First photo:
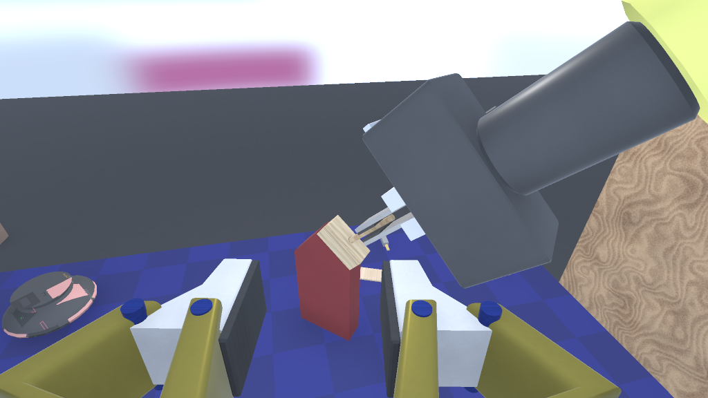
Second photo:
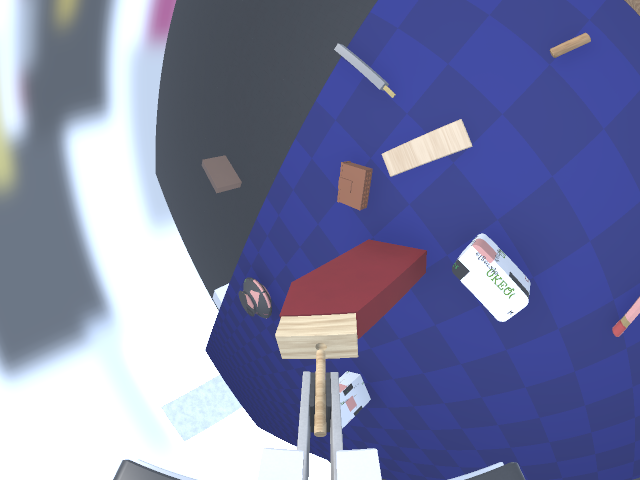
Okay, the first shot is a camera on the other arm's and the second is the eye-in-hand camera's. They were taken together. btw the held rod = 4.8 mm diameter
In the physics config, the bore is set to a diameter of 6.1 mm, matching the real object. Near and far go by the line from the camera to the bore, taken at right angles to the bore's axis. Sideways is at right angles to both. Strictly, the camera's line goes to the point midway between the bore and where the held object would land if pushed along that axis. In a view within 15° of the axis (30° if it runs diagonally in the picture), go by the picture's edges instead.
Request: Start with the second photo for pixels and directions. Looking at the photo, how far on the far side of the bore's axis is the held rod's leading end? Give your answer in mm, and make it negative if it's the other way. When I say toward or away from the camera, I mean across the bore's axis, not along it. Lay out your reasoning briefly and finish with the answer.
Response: The second photo: tip at (320,352), bore at (321,347)
The first photo: tip at (351,240), bore at (351,239)
Let g be the gap along the axis, d the offset away from the second photo's camera, and s the offset to the right in the second photo
s ≈ 0.2 mm
In the second photo it looks 3.1 mm out along the axis: 0.7 g + 0.72 d = 3.1
In the first photo it looks -0.2 mm out along the axis: 0.69 g - 0.72 d - 0.02 s = -0.2
Solving: g = 2.1 mm, d = 2.3 mm
Answer: 2.3
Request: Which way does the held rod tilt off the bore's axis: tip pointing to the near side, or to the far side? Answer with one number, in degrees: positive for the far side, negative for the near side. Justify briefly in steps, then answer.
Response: Tip at (320,352)
30 mm back along its center line: (320,397)
If it were straight, that would be at (315,398)
The difference has a component of 1.4 px to the near side
At about 1.22 px/mm, that's 1.4 / 1.22 = 1.1 mm
Its rear end leans asin(1.1 / 30) = 2° that way, so its tip points to the far side
Answer: 2
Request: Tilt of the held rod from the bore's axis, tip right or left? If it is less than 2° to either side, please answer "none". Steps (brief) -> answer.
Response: Tip at (320,352)
30 mm back along its center line: (320,397)
If it were straight, that would be at (315,398)
The difference has a component of 5.1 px right
At about 2.28 px/mm, that's 5.1 / 2.28 = 2.2 mm
Its rear end leans asin(2.2 / 30) = 4° that way, so its tip points left
Answer: Left
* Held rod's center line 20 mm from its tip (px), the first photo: (366,231)
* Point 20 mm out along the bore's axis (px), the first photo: (365,230)
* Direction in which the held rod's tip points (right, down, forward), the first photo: [-0.63, 0.43, 0.64]
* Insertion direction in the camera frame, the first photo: [-0.57, 0.48, 0.67]
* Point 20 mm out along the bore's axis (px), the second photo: (317,375)
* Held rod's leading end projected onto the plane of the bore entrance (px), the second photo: (321,350)
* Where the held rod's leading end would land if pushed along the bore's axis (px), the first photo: (349,241)
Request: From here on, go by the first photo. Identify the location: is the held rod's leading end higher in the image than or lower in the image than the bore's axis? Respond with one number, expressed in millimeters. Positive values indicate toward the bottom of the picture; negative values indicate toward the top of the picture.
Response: 0.1
